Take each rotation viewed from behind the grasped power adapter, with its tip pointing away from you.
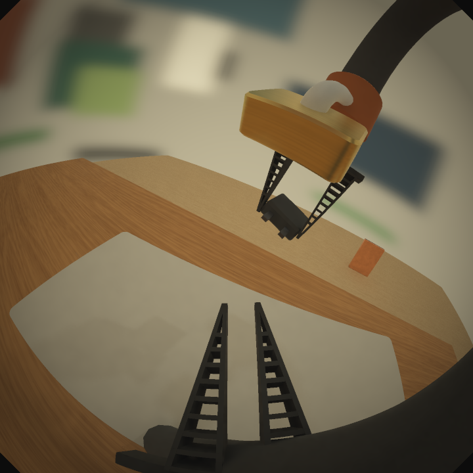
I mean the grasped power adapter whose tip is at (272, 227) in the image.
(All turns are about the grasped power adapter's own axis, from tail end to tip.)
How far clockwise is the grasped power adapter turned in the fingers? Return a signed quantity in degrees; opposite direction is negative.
-12.6
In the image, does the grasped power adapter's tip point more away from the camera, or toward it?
toward
